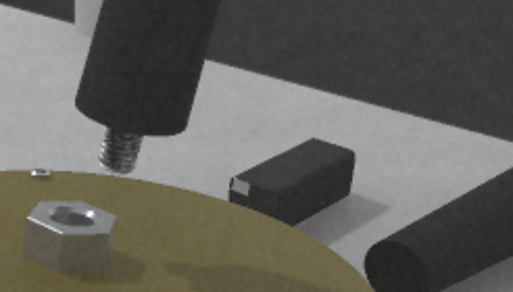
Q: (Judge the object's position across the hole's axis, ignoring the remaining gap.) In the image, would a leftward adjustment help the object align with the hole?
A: Yes
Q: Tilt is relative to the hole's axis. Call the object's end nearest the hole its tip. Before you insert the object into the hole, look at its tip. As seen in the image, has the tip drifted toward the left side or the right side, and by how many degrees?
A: The left side, 6 degrees
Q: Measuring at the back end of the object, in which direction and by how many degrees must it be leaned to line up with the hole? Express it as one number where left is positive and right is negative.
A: +6°
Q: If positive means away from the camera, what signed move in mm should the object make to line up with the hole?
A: -9.1 mm
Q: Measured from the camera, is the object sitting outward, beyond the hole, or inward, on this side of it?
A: Outward
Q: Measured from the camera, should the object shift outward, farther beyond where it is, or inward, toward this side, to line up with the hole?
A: Inward
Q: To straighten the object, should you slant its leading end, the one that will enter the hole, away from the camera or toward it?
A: toward
